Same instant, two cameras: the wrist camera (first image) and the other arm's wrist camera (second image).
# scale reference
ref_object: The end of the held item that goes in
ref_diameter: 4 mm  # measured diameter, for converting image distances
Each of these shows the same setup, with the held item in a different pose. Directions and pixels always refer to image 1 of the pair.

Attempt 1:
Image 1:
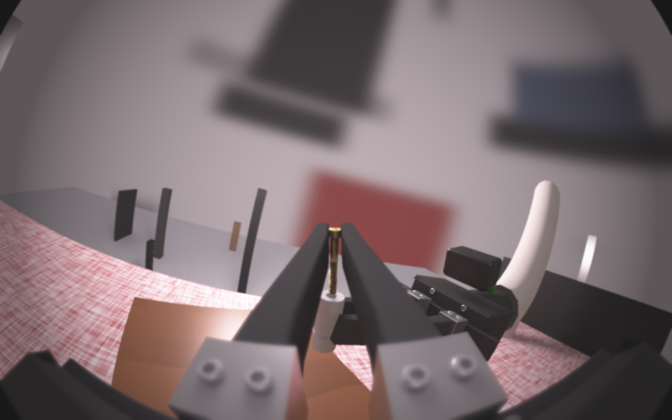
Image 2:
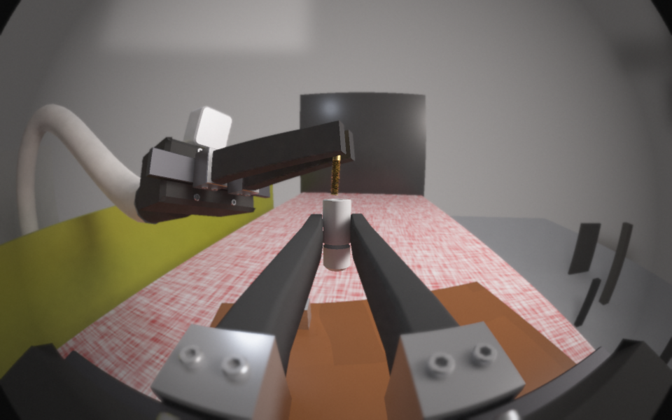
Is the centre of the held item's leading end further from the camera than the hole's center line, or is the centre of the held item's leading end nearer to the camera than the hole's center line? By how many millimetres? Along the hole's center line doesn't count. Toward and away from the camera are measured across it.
nearer, 1.3 mm
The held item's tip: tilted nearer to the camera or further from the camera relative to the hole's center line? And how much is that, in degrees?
0°
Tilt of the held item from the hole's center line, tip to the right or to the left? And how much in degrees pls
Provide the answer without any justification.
right, 6°
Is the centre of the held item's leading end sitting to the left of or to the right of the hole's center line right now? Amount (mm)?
right, 0.2 mm
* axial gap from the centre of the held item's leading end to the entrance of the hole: 2.2 mm

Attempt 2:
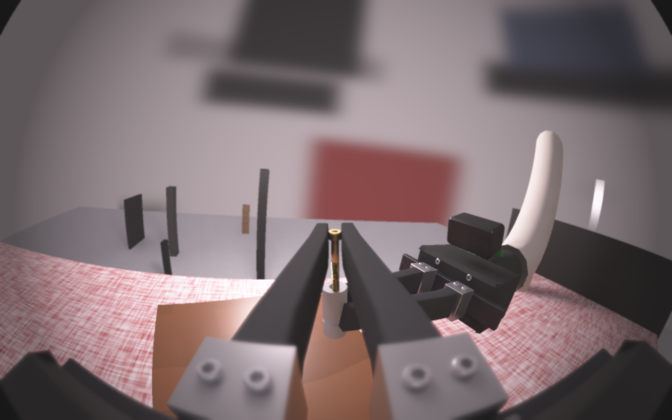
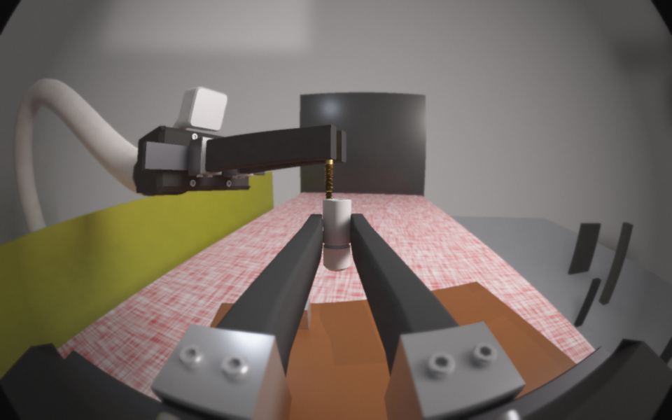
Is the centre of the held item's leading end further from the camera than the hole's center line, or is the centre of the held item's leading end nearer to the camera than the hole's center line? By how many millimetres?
nearer, 4.1 mm
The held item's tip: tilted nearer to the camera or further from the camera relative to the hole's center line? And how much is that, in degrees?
0°
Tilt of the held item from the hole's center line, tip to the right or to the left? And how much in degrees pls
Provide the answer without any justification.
right, 1°
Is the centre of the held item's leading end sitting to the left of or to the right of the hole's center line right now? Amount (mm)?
right, 0.7 mm
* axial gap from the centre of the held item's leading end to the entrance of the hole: 0.2 mm

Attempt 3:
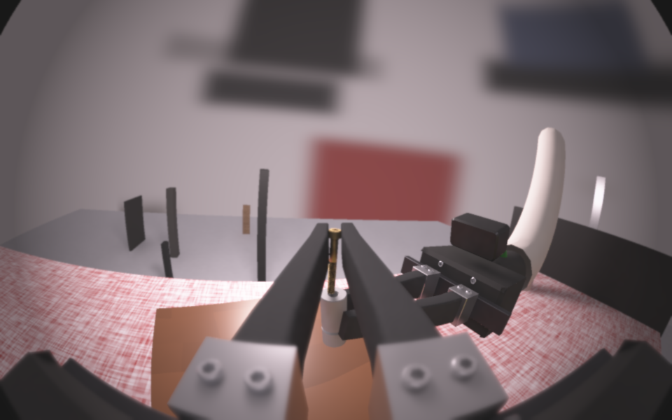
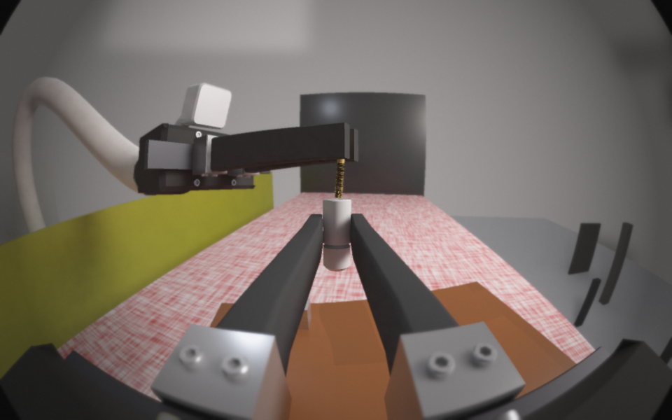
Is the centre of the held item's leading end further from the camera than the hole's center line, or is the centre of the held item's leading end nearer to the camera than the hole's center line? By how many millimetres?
further, 0.3 mm
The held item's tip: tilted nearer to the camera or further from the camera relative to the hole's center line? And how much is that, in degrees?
nearer, 6°
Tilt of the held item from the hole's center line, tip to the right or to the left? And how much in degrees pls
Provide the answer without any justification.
left, 5°
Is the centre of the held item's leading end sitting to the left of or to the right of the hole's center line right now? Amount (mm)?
left, 1.2 mm
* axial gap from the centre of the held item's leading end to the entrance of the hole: 0.9 mm
